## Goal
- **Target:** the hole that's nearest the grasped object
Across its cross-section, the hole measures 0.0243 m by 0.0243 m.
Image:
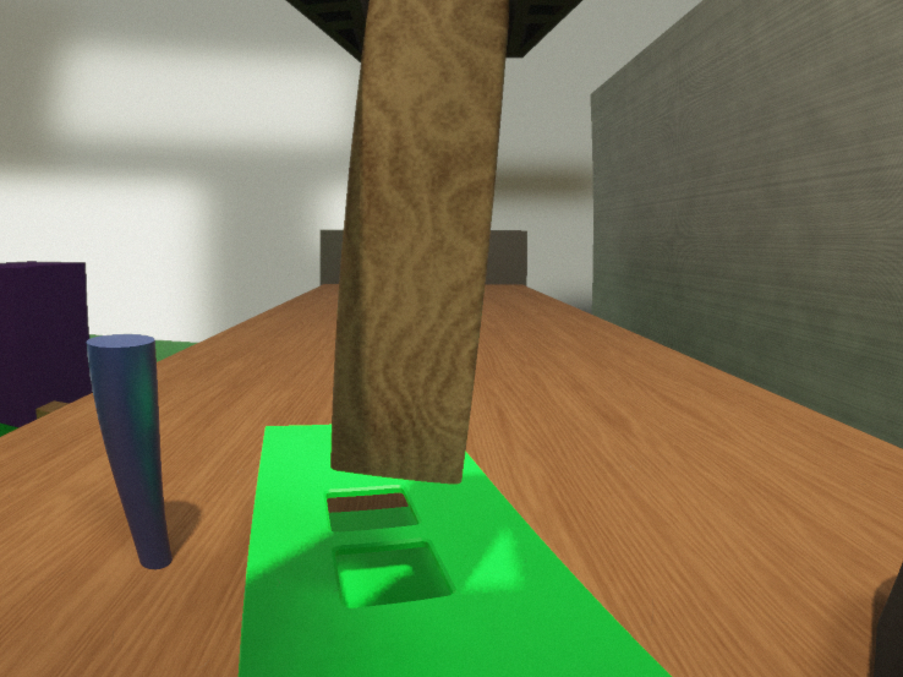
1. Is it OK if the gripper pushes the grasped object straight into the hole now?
Not yet. Tilt the grasped object's back end 4.8° left and 3.6° away from the camera, pivoting on its lower end. Turn it 16.3° counterclockwise, as seen from its back end. Move the grasped object 3.0 mm left and 7.3 mm away from the camera. Then push it straight in.
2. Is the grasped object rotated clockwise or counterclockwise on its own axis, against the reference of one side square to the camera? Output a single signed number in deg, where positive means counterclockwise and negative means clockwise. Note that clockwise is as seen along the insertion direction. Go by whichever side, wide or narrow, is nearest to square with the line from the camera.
-3.0
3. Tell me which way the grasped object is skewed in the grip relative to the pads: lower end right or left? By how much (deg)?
7.1° left
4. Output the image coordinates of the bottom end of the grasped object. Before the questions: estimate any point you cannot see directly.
(400, 449)
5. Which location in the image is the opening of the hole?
(390, 569)
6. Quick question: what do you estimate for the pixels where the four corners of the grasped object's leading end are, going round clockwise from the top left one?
(351, 419), (459, 431), (462, 485), (328, 469)
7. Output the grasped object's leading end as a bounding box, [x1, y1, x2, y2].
[328, 419, 462, 485]
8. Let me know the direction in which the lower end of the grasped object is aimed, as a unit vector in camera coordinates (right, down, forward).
[-0.09, 0.99, 0.07]
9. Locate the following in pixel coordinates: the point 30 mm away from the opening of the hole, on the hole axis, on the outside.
(386, 460)
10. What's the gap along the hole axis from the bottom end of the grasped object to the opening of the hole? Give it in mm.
35.7 mm
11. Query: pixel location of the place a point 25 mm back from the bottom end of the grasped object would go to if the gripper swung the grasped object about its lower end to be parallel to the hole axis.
(399, 327)
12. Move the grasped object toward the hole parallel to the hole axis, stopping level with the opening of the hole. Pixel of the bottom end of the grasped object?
(403, 588)
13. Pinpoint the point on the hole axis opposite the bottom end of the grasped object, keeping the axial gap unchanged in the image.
(385, 436)
